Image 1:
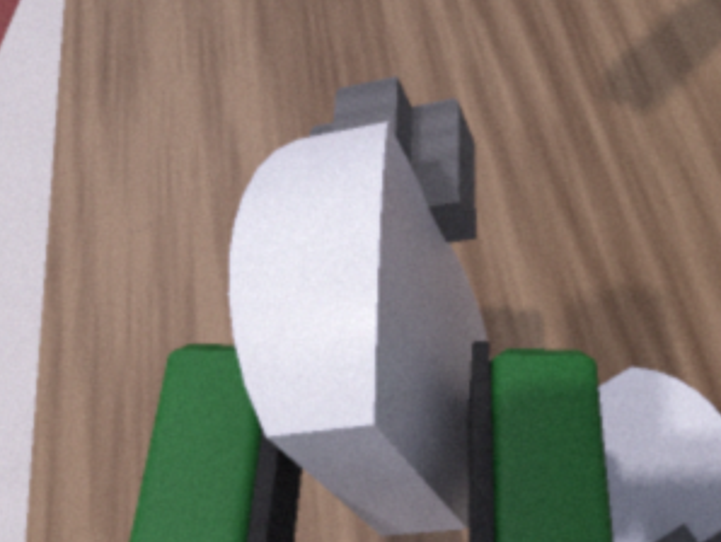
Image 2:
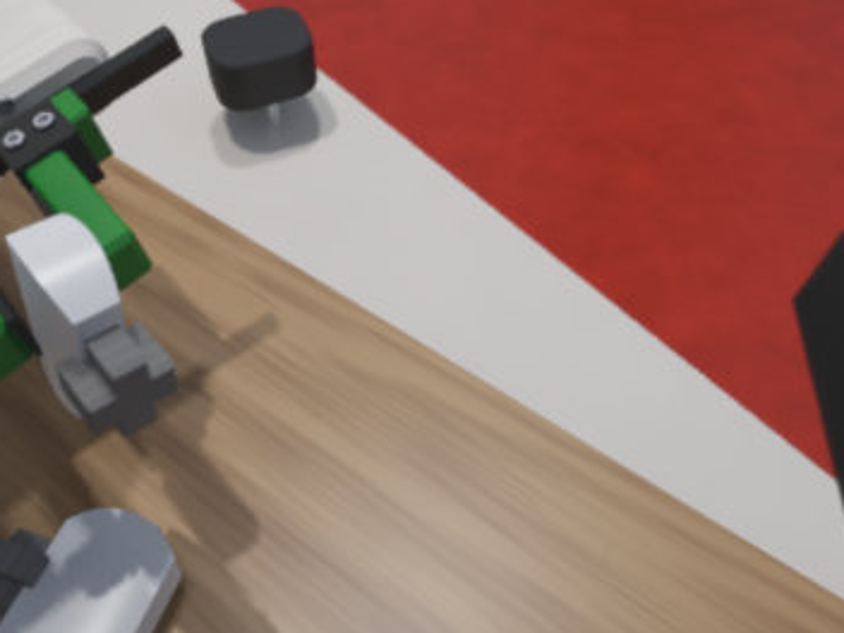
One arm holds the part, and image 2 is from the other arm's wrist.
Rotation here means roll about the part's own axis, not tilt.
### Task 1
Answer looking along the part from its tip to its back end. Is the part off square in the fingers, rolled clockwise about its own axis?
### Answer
yes

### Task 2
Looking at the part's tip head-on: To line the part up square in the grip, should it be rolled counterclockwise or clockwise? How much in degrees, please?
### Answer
17° counterclockwise

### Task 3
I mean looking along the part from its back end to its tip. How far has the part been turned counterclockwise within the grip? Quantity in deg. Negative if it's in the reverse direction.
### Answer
17
